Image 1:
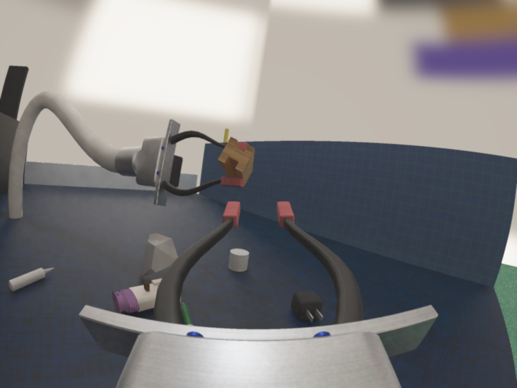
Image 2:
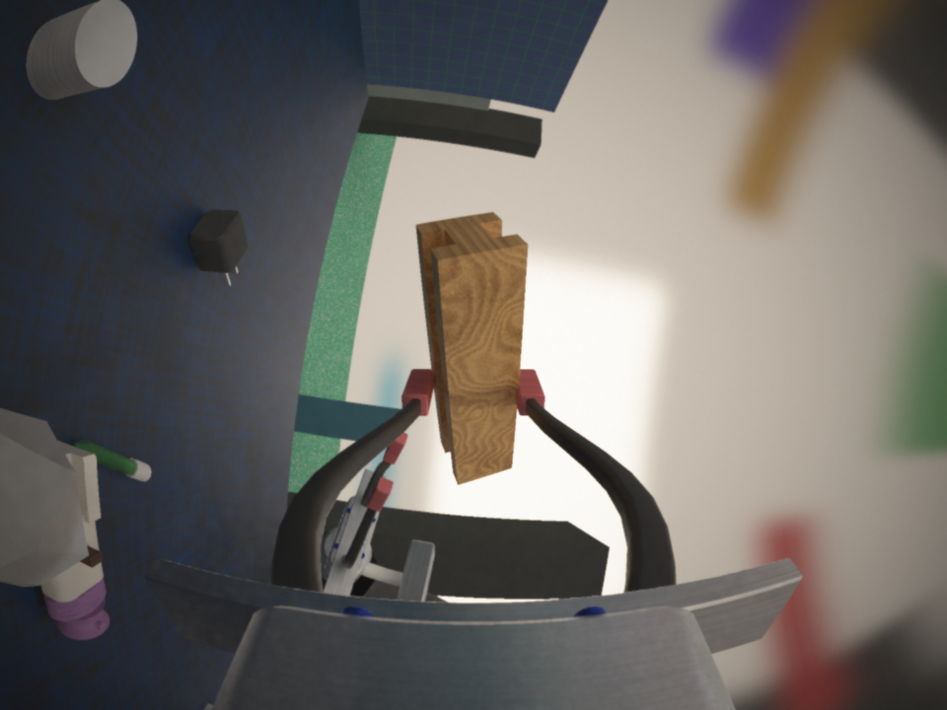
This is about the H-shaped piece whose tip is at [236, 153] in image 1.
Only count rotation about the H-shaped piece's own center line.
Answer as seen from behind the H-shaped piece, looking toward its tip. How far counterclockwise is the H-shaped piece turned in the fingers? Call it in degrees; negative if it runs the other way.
20
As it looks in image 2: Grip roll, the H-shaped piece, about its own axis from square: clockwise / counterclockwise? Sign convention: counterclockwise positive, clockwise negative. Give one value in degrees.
20
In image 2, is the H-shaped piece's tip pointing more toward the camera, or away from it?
away
